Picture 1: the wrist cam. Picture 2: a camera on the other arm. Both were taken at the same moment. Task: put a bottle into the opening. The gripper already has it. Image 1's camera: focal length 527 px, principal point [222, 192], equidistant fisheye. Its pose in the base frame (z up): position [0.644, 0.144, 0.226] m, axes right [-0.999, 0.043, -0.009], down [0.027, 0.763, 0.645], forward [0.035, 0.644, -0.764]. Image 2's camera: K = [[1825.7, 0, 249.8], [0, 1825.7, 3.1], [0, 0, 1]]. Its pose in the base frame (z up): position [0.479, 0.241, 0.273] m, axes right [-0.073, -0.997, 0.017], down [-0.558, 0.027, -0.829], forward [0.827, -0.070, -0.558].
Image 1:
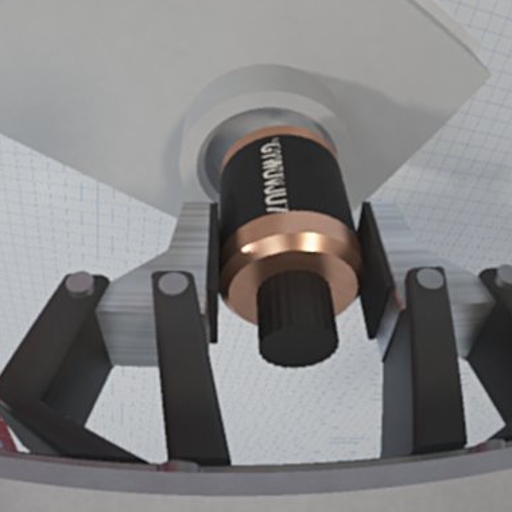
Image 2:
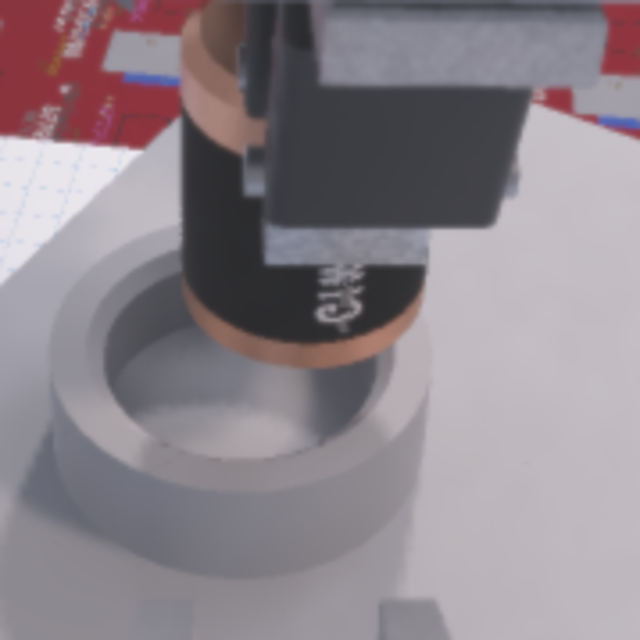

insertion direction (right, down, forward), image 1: [0.01, -0.65, 0.76]
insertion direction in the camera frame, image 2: [-0.02, 0.83, 0.56]
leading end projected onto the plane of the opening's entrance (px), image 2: [299, 353]
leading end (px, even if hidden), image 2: [302, 293]
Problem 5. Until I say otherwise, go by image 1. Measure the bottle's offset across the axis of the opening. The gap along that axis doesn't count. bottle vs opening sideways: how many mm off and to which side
2.9 mm, right
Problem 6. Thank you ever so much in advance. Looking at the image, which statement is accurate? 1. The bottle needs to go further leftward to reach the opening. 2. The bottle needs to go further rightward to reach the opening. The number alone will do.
1
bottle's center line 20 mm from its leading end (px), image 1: [286, 228]
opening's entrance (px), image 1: [267, 168]
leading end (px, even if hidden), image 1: [279, 170]
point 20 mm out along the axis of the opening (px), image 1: [272, 221]
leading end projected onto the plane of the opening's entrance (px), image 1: [276, 146]
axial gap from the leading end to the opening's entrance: 9.7 mm
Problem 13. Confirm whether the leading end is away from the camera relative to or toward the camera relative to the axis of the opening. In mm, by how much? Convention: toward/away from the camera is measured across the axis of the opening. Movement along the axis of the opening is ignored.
6.7 mm toward
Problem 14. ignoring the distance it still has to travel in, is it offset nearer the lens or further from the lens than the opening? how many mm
nearer the lens, 6.7 mm
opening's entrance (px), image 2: [240, 342]
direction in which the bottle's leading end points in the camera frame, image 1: [0.01, -0.65, 0.76]
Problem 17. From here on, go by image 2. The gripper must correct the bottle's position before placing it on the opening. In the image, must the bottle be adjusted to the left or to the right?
To the left
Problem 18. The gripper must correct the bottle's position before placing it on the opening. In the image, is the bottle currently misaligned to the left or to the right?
To the right
